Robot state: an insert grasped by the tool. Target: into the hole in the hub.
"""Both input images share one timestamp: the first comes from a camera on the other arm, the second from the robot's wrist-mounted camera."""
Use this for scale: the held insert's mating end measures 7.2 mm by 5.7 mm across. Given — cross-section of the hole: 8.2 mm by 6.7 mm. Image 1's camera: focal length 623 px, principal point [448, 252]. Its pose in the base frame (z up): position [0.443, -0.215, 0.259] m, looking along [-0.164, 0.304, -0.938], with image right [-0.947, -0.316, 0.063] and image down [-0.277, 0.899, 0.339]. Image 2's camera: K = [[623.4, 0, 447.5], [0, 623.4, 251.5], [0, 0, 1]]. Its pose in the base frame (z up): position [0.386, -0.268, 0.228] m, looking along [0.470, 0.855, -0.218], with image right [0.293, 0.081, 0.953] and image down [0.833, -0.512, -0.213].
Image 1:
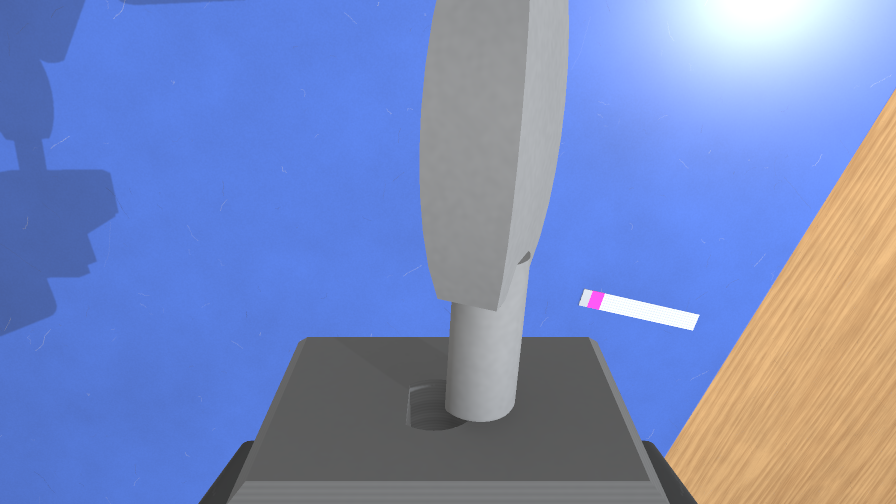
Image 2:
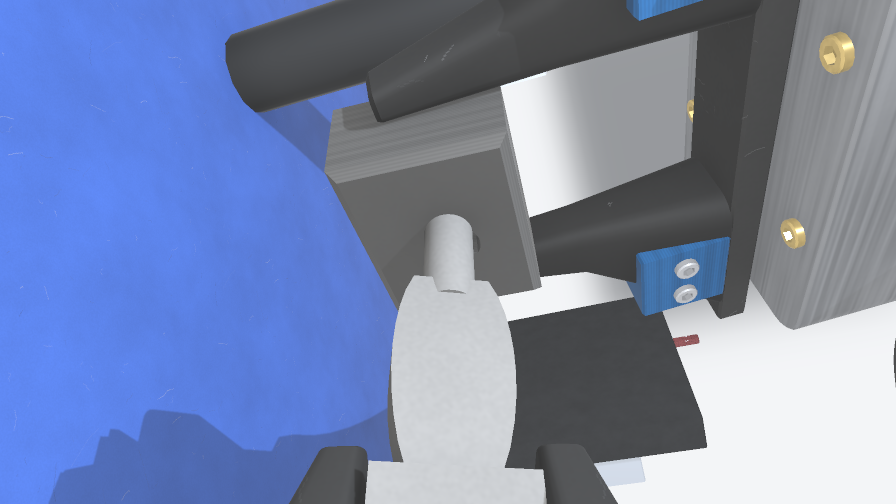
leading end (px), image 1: [476, 400]
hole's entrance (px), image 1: [434, 403]
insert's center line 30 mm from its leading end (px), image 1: [503, 70]
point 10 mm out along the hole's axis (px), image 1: [433, 308]
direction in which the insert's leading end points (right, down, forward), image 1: [-0.06, 0.94, 0.34]
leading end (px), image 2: [448, 231]
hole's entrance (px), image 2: [454, 246]
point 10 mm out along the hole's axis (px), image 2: [457, 296]
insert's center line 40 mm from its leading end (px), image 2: [451, 488]
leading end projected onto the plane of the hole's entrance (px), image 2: [448, 229]
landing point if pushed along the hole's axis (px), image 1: [476, 403]

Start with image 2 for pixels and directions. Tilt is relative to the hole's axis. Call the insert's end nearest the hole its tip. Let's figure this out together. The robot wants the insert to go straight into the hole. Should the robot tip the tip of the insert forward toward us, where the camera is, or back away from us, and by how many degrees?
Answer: Forward toward us, 3 degrees.

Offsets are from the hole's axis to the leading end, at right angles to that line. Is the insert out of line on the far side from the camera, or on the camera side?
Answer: On the camera side, 4 mm.

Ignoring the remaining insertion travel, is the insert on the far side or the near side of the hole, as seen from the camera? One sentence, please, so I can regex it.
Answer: It is on the near side.

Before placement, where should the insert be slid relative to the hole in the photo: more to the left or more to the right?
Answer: It should be slid more to the right.

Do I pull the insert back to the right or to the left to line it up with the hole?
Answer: right

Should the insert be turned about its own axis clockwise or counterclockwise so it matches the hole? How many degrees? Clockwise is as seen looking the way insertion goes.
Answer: counterclockwise, 21°

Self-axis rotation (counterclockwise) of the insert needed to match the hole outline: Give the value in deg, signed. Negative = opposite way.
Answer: 21

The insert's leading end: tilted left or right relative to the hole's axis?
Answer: right

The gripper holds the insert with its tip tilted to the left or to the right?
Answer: The tip is tilted to the right.

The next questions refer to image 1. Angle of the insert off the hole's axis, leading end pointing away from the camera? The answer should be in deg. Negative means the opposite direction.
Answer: -1

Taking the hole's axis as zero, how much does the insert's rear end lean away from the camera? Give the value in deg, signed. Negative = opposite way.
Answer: 1
